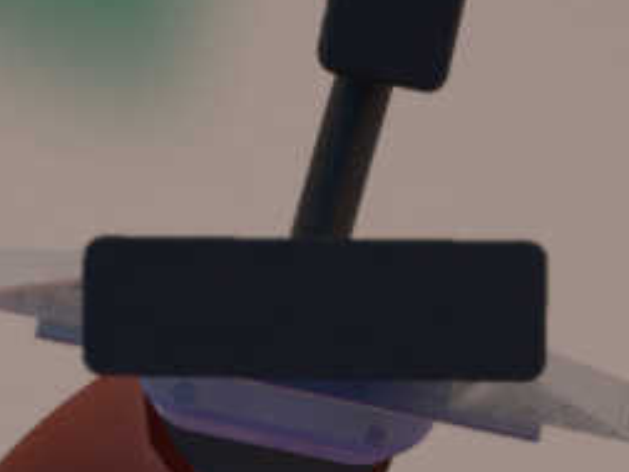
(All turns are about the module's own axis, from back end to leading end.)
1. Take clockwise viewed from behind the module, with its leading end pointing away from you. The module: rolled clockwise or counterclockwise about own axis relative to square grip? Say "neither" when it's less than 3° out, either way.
clockwise
